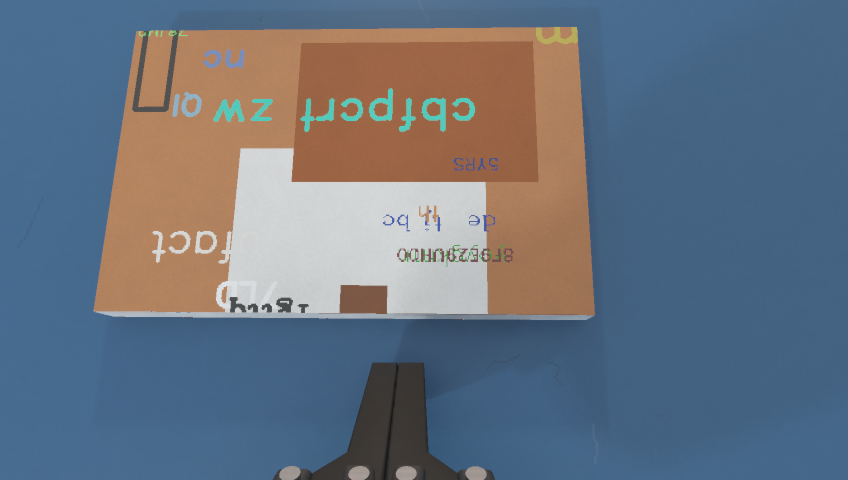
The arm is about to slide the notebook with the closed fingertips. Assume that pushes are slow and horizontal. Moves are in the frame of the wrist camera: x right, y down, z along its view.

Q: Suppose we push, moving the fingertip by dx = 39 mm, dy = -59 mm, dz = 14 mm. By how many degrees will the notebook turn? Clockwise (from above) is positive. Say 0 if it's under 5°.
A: -27
